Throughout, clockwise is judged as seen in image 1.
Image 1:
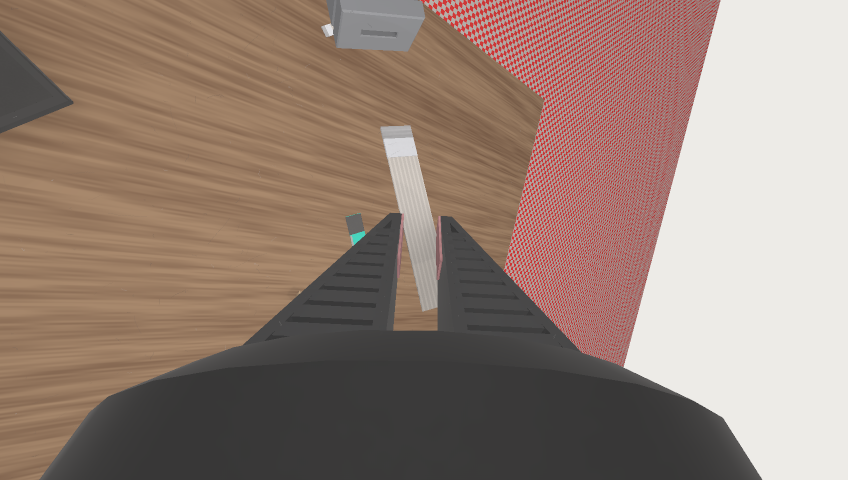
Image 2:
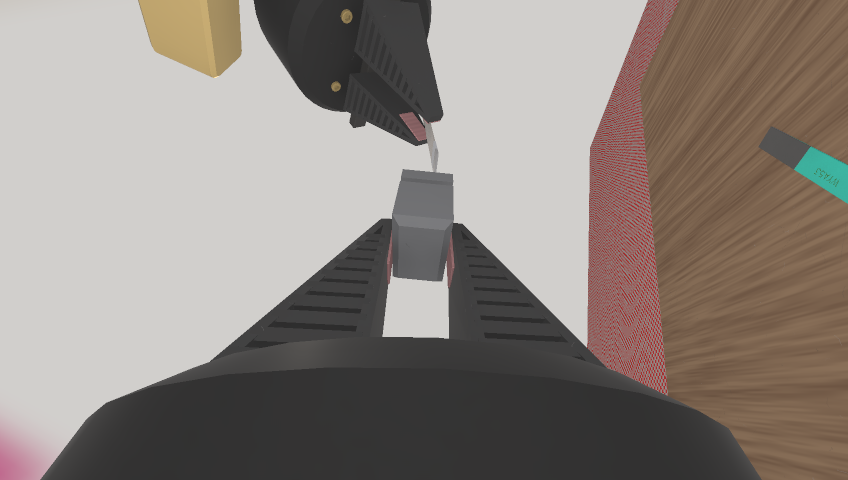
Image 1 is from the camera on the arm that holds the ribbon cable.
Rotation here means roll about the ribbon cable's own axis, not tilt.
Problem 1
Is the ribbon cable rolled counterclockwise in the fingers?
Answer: no
